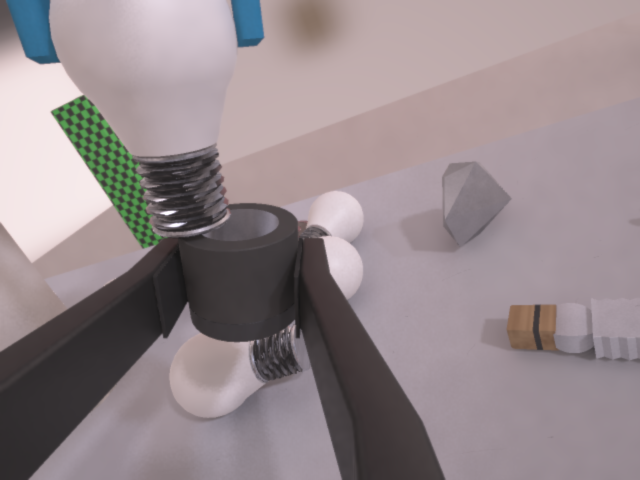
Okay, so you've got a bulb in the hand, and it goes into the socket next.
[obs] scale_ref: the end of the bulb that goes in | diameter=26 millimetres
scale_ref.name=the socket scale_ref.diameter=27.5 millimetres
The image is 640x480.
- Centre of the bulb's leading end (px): (192, 222)
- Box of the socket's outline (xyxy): [197, 209, 278, 240]
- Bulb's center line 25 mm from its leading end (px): (175, 148)
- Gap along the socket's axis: 2.0 mm
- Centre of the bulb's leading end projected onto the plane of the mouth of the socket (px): (193, 228)

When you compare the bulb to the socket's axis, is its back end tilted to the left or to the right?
Left

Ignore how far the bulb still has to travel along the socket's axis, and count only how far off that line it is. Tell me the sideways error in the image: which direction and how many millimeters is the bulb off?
Left, 15.0 mm

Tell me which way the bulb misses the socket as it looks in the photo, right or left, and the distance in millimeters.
Left, 15.0 millimeters
